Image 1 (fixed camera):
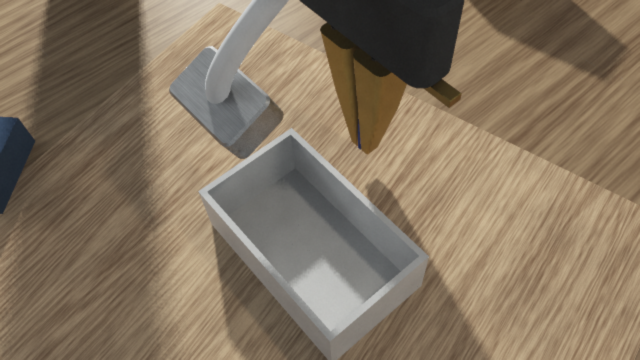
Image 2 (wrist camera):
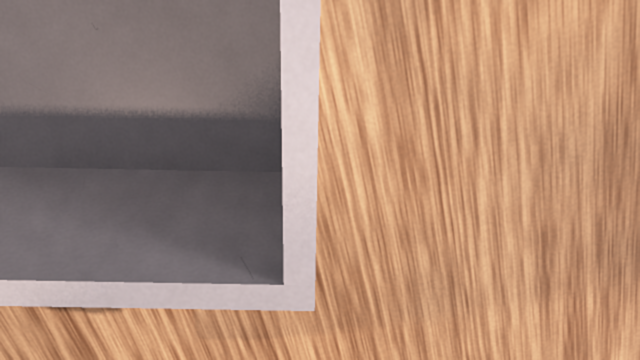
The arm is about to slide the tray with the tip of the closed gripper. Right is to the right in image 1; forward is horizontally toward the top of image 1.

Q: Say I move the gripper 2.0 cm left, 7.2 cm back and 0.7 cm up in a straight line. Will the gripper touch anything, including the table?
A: Yes.
